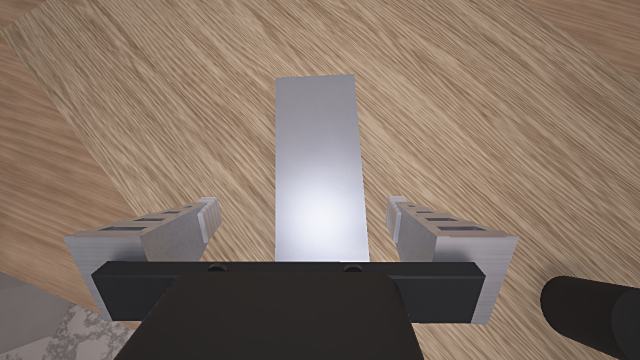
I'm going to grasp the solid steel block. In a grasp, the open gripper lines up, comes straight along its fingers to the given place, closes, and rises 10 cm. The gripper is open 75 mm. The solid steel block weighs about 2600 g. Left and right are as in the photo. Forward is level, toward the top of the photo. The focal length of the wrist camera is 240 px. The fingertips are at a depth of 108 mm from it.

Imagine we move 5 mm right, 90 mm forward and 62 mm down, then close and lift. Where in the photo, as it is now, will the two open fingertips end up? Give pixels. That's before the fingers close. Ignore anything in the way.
(270, 103) and (365, 102)

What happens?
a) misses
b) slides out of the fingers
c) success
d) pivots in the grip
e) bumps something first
d

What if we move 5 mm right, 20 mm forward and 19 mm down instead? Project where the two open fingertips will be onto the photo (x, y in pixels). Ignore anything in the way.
(246, 177) and (383, 176)

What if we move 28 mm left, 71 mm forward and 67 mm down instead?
(229, 129) and (323, 128)

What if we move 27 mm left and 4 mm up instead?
(157, 209) and (326, 209)

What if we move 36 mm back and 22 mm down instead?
(232, 285) and (379, 285)
